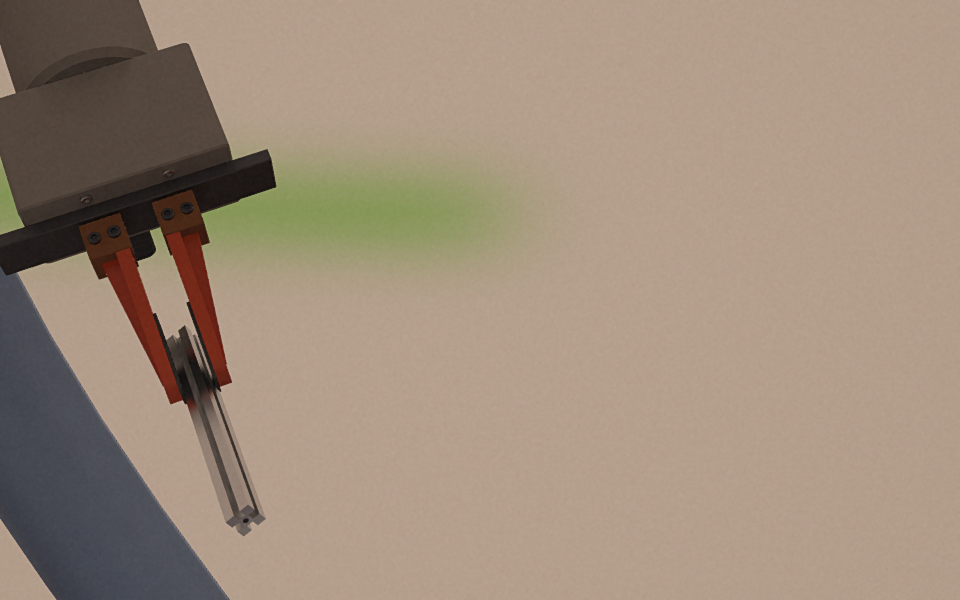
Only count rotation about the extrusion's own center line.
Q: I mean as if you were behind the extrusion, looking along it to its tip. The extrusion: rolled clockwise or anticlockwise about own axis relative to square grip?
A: Clockwise

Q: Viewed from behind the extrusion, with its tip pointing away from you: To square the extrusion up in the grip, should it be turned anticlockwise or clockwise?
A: Anticlockwise

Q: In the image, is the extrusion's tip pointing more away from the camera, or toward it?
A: Toward

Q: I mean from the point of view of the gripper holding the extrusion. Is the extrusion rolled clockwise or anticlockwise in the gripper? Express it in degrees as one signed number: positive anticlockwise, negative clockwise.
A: -24
